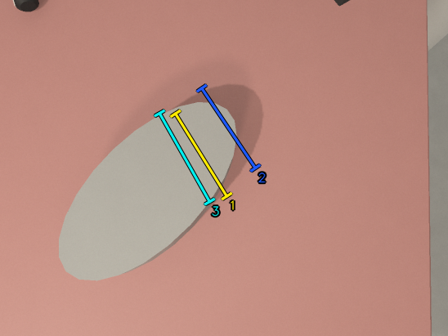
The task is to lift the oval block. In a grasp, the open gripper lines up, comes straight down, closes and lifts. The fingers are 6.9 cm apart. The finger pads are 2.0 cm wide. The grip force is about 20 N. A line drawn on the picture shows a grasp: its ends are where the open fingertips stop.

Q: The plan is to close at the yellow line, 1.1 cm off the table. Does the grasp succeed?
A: Yes.
